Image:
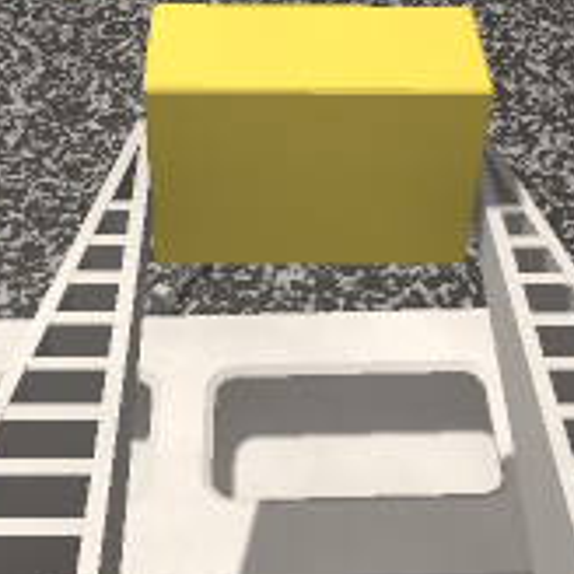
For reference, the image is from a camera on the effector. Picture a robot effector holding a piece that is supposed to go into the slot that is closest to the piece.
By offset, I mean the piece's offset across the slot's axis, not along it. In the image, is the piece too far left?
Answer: Yes
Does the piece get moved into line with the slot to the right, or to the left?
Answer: right
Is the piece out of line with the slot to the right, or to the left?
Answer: left
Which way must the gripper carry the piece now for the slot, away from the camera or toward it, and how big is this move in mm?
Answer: Away from the camera, 3 mm.
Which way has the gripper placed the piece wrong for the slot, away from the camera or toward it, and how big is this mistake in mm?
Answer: Toward the camera, 3 mm.
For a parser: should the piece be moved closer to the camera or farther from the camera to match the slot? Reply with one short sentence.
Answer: It should be moved farther from the camera.
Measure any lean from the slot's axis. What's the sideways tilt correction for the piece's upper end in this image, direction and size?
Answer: Left, 2.2°
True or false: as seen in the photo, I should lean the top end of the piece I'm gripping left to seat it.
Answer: True
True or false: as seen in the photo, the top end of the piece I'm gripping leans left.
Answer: False
